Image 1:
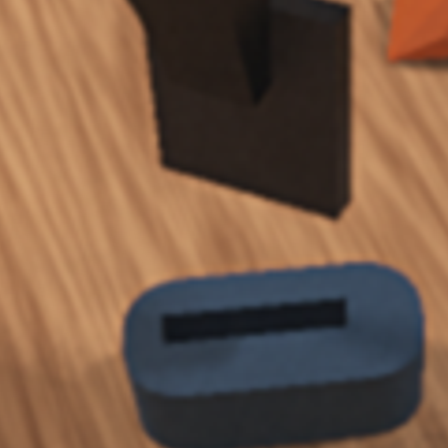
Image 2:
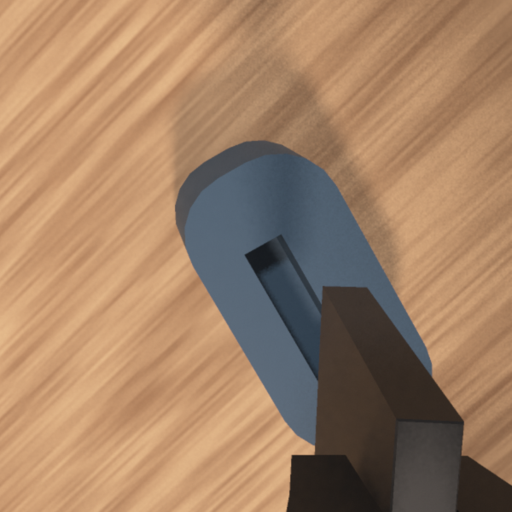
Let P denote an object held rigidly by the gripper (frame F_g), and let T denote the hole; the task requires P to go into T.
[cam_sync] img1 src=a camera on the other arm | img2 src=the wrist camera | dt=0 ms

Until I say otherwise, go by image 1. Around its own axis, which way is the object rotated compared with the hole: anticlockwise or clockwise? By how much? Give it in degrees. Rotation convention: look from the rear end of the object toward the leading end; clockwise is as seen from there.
Clockwise, 30°

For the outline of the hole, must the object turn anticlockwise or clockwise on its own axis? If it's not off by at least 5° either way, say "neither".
Anticlockwise

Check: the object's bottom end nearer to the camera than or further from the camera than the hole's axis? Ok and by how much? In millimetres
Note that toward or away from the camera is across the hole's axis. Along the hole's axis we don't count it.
Further, 3 mm

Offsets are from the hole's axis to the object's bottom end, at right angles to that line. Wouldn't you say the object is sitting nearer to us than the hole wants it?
No

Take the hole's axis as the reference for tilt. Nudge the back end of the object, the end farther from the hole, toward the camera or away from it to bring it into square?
Toward the camera

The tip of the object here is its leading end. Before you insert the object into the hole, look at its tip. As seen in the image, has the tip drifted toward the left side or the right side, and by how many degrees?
The left side, 2 degrees
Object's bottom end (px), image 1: [255, 185]
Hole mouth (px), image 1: [254, 320]
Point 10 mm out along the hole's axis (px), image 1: [250, 288]
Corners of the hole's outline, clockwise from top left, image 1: [160, 314], [345, 297], [350, 326], [161, 345]
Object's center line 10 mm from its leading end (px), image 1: [252, 142]
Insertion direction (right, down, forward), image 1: [0.02, 0.56, 0.83]
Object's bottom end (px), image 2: [338, 401]
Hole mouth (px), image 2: [310, 327]
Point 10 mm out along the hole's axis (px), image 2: [324, 346]
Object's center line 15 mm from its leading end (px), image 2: [360, 453]
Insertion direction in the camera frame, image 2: [0.03, -0.18, 0.98]
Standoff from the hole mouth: 34 mm
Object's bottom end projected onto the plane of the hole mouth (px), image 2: [286, 323]
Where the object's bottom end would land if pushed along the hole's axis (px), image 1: [268, 306]

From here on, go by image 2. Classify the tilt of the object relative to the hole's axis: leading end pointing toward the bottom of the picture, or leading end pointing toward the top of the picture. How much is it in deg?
Up, 1°

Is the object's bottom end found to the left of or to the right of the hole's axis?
Left

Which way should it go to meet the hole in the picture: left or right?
Right
